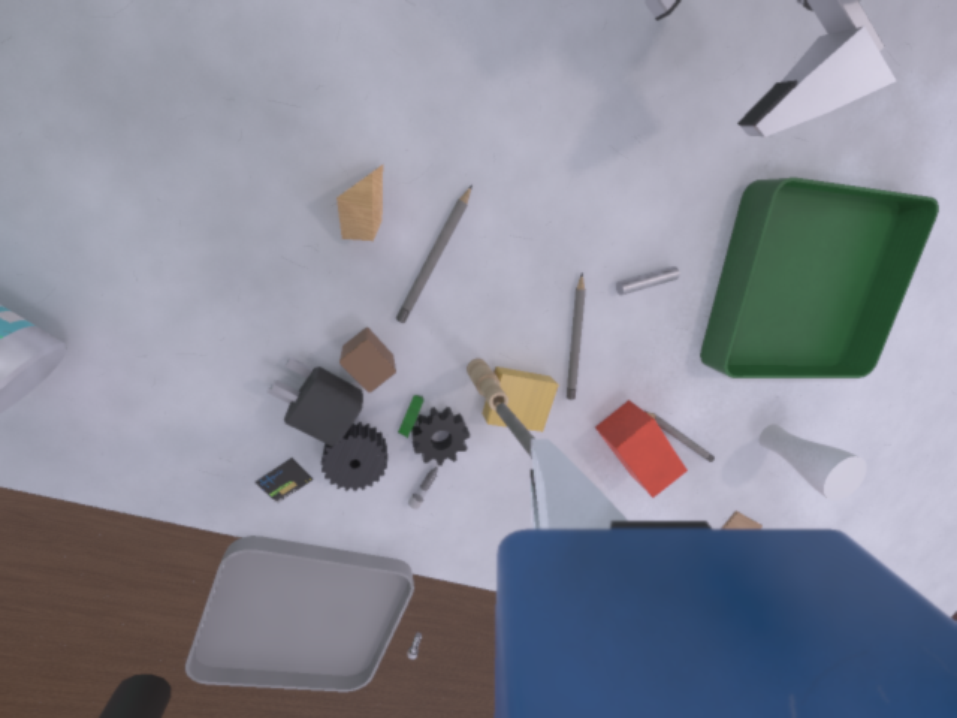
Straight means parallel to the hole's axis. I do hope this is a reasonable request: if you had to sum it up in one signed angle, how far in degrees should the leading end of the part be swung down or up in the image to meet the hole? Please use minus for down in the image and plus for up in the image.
+5°
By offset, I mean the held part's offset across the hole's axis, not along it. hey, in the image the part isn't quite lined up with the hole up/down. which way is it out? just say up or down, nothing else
up
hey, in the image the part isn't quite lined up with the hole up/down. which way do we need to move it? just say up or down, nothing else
down
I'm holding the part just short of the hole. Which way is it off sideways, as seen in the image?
Left.
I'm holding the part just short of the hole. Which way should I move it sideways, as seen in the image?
Right.
